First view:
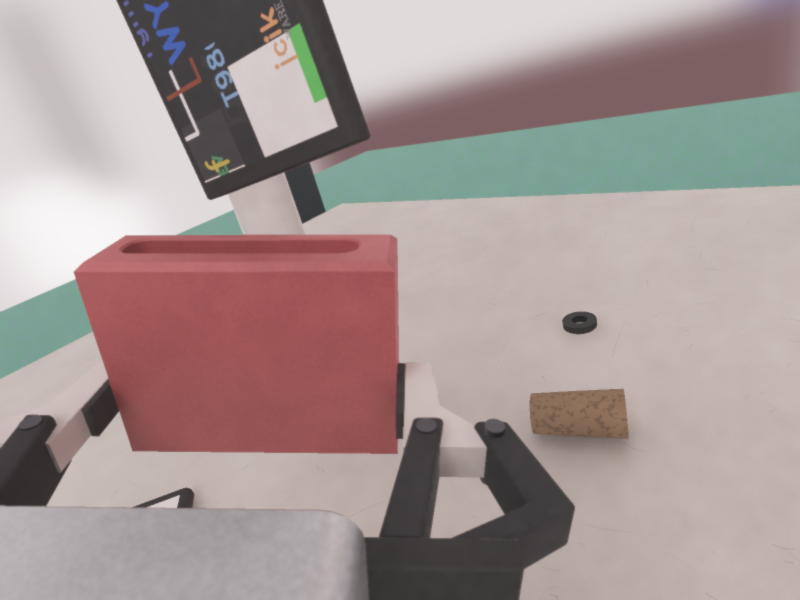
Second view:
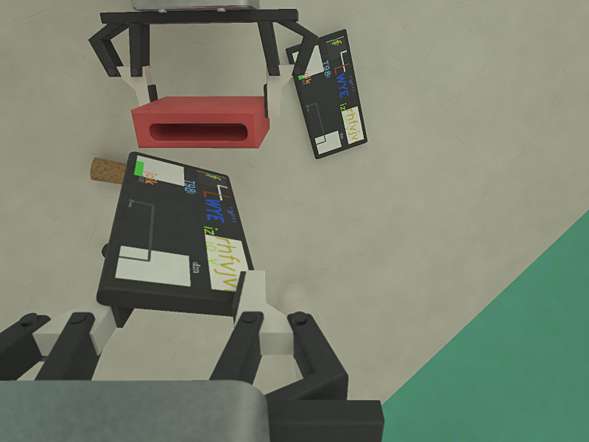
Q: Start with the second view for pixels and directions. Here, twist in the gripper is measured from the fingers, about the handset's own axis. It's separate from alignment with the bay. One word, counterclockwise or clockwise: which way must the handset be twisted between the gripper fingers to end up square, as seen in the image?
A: counterclockwise
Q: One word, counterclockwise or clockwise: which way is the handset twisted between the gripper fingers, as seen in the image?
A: clockwise
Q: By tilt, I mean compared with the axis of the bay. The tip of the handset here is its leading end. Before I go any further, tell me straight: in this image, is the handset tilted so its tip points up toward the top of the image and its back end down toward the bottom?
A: Yes
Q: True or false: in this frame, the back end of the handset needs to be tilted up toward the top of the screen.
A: True
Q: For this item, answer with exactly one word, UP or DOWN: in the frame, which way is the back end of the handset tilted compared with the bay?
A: DOWN
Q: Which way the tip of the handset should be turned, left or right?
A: It should be turned to the right.
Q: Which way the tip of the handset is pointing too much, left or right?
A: It points too much to the left.
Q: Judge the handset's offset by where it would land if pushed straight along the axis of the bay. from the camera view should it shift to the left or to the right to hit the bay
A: to the right
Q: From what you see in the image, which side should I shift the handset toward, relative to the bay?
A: The right
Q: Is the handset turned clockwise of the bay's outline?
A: Yes.
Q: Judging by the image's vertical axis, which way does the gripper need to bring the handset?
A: Up
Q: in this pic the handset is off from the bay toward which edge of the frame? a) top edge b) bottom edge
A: b
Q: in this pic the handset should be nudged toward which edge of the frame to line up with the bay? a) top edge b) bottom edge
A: a
